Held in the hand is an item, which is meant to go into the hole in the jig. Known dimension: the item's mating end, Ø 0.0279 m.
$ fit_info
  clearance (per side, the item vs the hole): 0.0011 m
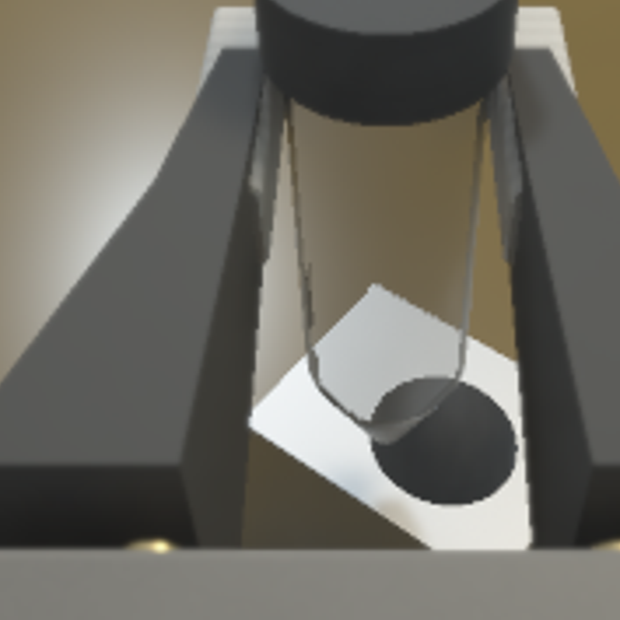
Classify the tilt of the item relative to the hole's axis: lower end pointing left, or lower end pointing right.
right
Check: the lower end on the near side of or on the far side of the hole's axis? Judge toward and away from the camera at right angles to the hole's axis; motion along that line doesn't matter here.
near side
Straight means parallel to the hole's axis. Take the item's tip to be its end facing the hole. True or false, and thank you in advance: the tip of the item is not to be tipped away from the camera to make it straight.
True
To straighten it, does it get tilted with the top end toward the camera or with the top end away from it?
Top away
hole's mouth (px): (443, 437)
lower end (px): (386, 426)
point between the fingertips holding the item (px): (386, 43)
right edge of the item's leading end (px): (404, 430)
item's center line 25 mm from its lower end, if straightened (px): (401, 336)
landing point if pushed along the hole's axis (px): (380, 460)
